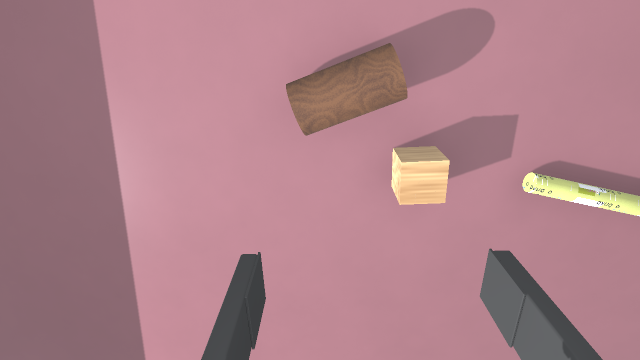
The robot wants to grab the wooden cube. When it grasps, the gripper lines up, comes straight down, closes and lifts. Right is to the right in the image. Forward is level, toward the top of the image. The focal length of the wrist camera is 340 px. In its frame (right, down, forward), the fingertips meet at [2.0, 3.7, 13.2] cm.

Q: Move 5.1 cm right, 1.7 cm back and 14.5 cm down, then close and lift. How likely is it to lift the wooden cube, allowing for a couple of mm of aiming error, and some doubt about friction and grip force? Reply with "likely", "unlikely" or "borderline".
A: likely

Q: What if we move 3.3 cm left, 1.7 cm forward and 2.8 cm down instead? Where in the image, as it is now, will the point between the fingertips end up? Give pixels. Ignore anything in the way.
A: [293, 201]

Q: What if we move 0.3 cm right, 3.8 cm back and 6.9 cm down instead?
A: [359, 251]

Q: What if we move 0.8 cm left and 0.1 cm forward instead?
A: [352, 271]

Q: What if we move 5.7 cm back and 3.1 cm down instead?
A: [358, 323]

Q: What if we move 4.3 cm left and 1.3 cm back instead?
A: [263, 300]

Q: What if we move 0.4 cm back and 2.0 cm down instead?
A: [367, 253]

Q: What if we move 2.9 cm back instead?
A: [368, 331]

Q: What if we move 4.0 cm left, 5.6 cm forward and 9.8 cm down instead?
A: [288, 89]
